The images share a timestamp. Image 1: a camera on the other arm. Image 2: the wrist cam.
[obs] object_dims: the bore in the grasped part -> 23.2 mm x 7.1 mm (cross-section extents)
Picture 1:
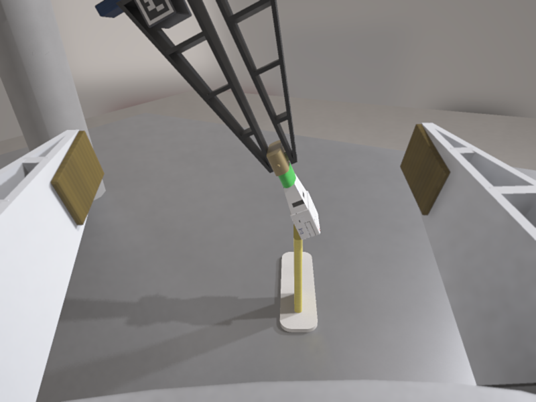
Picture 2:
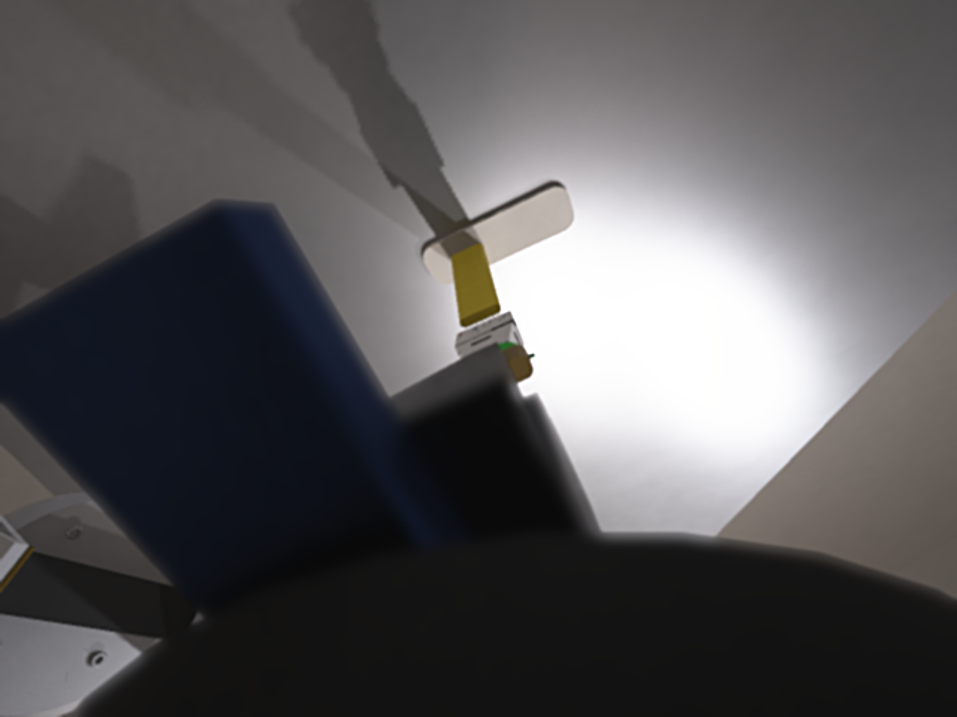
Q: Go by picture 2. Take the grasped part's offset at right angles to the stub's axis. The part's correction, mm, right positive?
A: -2.1 mm

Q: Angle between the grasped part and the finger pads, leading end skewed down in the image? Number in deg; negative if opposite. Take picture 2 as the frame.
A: 0

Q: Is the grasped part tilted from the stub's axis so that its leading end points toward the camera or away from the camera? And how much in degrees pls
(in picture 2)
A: Away, 22°

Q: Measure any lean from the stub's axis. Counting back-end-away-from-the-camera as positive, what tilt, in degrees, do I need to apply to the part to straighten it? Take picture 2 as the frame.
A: 22 degrees

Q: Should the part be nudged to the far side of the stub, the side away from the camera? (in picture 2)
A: No

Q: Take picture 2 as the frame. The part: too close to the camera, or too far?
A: Too far

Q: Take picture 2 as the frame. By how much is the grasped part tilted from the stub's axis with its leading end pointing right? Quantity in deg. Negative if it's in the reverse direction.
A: 2

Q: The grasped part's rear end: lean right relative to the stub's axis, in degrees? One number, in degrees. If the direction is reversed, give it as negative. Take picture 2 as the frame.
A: -2

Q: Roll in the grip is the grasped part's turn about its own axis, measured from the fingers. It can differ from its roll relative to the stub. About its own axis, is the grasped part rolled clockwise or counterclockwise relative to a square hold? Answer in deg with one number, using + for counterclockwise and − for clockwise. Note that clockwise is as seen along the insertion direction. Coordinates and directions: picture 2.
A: 0
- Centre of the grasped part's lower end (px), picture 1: (310, 226)
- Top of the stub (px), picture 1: (297, 231)
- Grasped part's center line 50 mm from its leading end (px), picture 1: (281, 163)
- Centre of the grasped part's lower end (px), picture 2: (488, 333)
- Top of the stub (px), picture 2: (480, 316)
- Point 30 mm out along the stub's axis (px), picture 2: (488, 355)
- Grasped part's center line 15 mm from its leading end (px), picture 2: (489, 342)
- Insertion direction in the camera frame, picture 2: [-0.12, -0.64, 0.76]
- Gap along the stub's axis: 4.0 mm
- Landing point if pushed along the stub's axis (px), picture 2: (487, 328)
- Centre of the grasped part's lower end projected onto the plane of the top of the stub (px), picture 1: (310, 231)
